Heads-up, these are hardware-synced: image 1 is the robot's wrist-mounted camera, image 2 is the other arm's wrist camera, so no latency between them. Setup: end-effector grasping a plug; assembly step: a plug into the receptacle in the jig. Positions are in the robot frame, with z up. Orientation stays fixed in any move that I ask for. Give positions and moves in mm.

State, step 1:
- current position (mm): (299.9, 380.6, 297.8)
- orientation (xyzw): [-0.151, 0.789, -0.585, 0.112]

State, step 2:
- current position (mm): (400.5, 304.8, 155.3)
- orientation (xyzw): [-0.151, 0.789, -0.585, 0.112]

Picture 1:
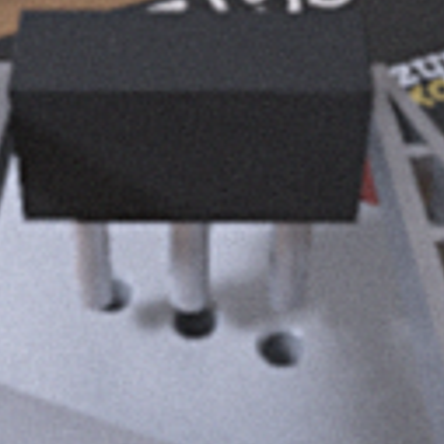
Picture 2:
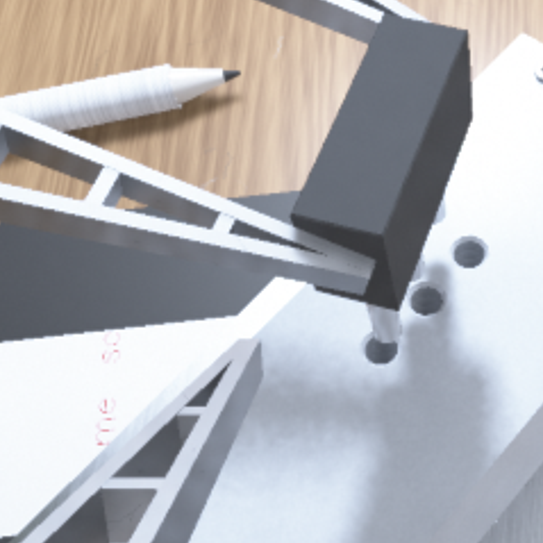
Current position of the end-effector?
(400.5, 304.8, 155.3)

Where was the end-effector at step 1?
(299.9, 380.6, 297.8)

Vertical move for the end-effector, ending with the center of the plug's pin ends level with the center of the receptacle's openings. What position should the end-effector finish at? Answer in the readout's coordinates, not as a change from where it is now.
(400.5, 304.8, 147.8)

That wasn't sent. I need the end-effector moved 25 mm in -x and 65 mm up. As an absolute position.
(375.5, 304.8, 220.3)
